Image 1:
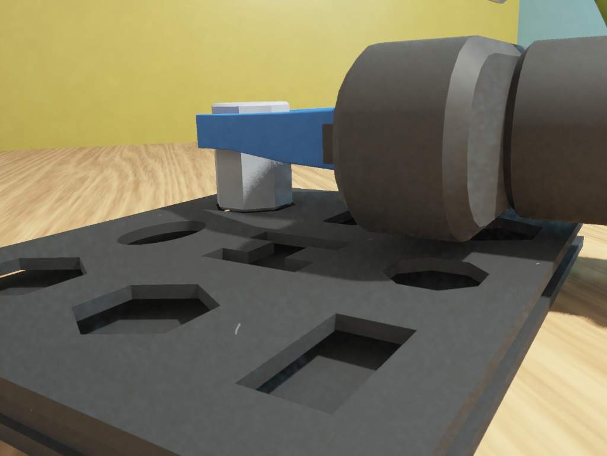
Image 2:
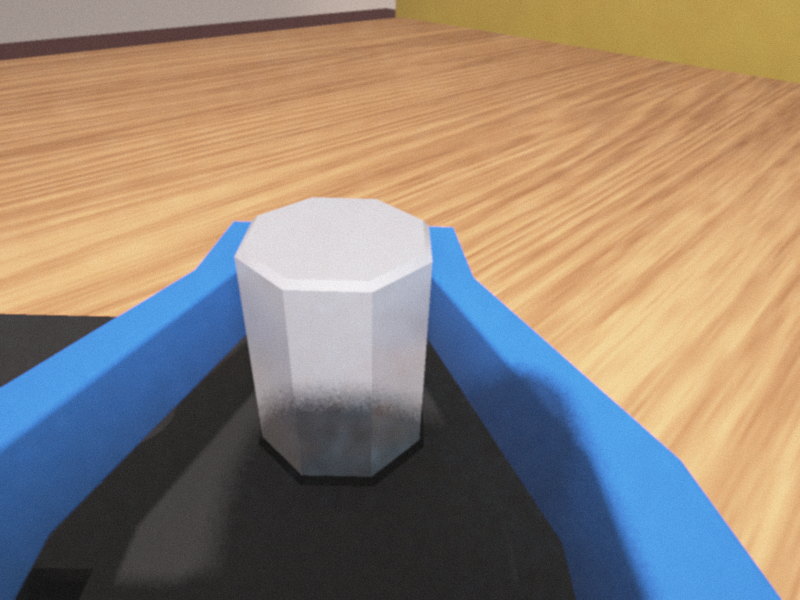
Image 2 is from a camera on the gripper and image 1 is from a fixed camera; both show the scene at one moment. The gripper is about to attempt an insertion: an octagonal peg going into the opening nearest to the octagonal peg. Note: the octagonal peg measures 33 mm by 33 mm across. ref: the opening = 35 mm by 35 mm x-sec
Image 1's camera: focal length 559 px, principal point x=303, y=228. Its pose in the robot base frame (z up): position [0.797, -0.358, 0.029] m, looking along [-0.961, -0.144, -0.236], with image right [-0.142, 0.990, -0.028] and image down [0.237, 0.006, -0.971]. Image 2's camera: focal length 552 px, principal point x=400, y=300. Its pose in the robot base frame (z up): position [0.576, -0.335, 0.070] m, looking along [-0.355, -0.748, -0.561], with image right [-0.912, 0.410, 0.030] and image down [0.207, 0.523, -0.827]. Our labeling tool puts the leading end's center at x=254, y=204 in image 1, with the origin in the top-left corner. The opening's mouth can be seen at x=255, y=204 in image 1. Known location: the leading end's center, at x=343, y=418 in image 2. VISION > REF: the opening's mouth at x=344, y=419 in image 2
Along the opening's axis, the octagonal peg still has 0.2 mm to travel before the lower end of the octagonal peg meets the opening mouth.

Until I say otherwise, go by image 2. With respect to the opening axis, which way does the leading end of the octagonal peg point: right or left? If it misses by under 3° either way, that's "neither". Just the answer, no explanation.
neither
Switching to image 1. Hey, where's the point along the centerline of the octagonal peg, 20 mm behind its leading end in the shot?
x=252, y=160
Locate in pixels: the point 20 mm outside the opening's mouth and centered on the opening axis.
x=253, y=161
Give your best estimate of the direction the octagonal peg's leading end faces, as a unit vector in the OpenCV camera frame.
[0.03, 0.97, 0.23]
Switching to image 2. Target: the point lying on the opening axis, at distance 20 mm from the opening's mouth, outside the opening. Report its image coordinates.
x=341, y=349
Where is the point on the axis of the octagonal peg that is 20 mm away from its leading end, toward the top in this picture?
x=341, y=348
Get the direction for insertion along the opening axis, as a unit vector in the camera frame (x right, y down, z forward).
[-0.03, 0.83, 0.56]
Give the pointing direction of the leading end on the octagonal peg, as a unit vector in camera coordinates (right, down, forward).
[-0.03, 0.83, 0.56]
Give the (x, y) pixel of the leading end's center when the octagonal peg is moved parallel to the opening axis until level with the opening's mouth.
x=343, y=418
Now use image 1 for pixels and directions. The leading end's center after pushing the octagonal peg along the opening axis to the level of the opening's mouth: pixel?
x=254, y=204
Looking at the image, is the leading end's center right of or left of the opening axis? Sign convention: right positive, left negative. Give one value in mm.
-0.3
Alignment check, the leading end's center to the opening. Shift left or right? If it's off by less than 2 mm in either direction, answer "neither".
neither
